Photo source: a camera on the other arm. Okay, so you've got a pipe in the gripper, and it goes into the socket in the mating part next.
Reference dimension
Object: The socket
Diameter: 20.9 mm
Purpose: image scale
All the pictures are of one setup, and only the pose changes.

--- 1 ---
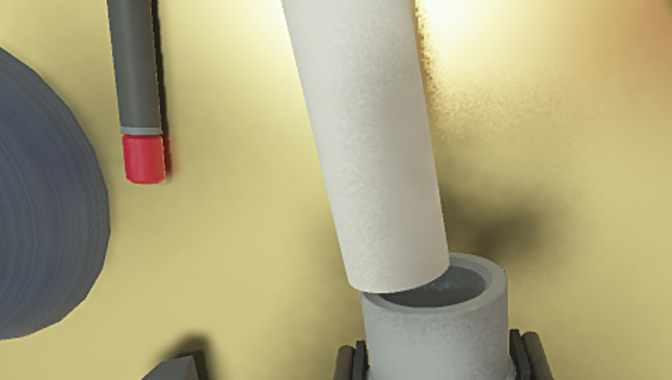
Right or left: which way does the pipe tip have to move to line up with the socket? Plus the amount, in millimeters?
7 mm right
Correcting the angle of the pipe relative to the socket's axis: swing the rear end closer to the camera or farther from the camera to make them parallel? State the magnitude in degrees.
0 deg
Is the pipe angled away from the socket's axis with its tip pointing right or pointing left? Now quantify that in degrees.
5 deg right
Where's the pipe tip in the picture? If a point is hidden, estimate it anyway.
x=398, y=269
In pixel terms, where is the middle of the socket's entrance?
x=433, y=280
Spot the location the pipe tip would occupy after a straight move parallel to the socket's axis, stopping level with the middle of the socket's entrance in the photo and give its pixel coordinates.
x=399, y=279
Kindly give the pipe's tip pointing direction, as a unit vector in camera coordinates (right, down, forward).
[0.16, 0.86, 0.49]
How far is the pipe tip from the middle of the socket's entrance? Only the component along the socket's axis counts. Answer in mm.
2 mm

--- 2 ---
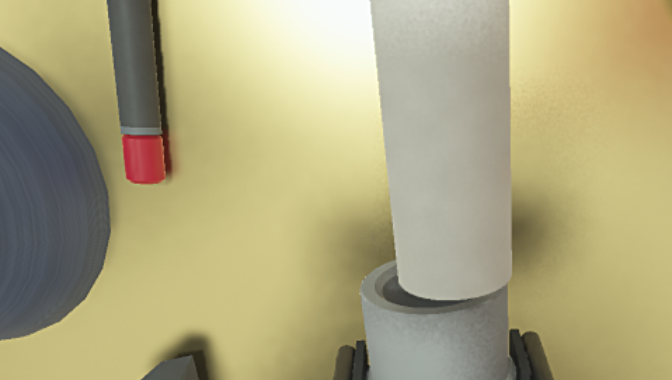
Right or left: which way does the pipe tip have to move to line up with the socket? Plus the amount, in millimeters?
4 mm left
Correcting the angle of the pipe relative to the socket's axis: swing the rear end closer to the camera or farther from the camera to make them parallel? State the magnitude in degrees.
0 deg
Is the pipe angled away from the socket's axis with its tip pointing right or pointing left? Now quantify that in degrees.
0 deg
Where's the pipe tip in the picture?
x=454, y=274
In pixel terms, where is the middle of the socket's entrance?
x=433, y=280
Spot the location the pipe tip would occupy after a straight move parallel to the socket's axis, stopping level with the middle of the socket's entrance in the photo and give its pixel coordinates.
x=456, y=300
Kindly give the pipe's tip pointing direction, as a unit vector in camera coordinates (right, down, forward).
[0.08, 0.86, 0.50]
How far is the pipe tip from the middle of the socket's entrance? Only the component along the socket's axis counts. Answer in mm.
5 mm

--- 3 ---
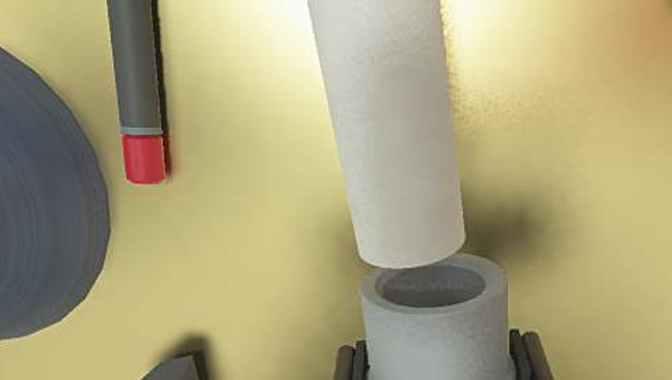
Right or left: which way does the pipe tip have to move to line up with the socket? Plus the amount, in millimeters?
4 mm right
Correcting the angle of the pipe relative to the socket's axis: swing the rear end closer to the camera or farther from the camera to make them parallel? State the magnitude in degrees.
4 deg farther
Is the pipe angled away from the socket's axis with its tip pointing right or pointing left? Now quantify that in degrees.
3 deg right
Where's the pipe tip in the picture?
x=411, y=242
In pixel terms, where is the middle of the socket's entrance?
x=433, y=280
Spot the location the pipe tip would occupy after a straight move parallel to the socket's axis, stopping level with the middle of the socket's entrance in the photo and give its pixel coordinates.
x=415, y=282
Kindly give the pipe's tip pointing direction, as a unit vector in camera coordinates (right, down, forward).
[0.14, 0.82, 0.55]
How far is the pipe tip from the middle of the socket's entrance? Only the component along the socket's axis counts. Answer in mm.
9 mm

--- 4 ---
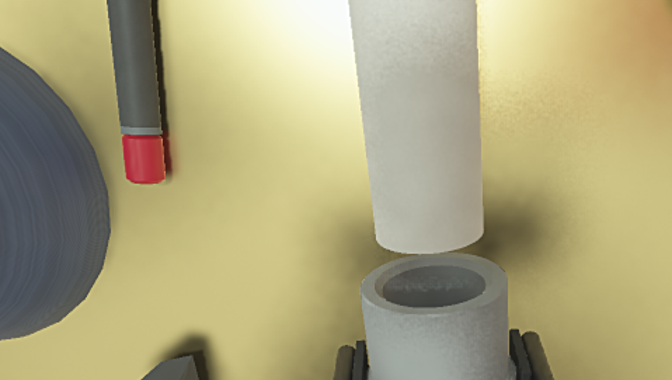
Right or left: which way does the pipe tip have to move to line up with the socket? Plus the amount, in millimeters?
0 mm
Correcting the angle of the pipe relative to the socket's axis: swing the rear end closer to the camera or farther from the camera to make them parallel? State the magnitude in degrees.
0 deg
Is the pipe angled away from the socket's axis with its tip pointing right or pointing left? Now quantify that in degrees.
0 deg
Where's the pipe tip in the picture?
x=429, y=232
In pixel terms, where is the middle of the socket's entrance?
x=433, y=280
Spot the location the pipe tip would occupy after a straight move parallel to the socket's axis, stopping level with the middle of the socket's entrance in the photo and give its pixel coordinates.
x=433, y=280
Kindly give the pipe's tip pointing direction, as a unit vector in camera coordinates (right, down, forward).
[0.08, 0.86, 0.50]
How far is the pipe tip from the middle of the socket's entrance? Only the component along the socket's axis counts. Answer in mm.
10 mm

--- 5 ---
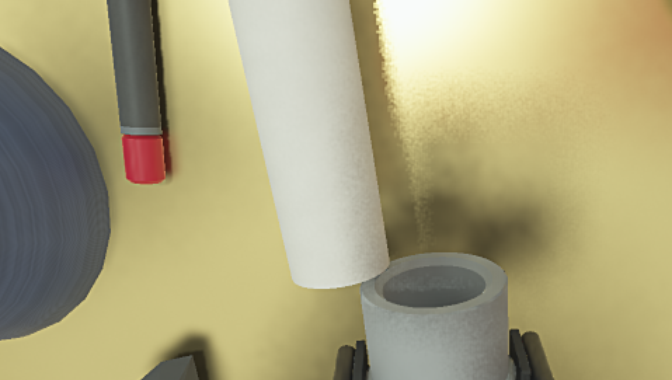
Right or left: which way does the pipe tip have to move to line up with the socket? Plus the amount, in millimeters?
19 mm right
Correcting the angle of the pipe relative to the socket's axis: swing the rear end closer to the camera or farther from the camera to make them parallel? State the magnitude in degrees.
3 deg closer
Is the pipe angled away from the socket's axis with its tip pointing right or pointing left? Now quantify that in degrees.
2 deg right
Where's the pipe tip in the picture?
x=340, y=268
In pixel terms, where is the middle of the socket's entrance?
x=433, y=280
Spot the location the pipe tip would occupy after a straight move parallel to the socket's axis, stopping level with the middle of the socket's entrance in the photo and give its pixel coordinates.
x=341, y=272
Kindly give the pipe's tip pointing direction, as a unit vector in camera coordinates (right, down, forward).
[0.12, 0.88, 0.45]
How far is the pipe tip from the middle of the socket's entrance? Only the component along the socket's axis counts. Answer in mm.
1 mm
